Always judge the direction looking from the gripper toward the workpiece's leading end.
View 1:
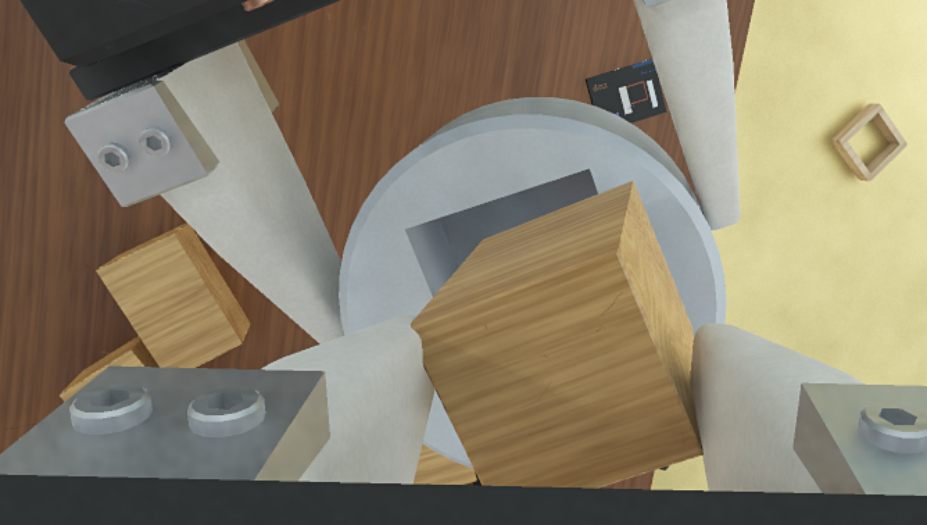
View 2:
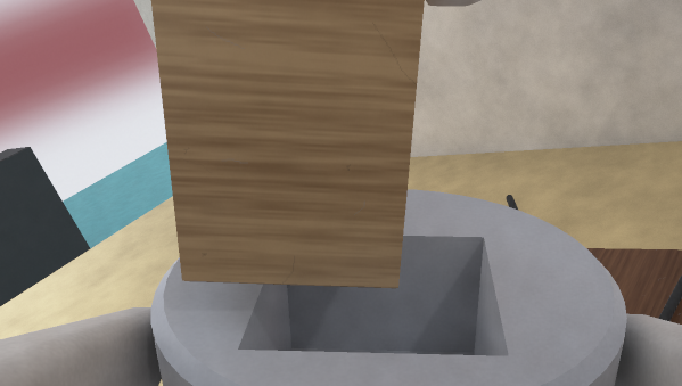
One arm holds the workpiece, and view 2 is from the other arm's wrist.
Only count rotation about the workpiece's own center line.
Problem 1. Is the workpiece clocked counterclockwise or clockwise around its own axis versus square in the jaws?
counterclockwise
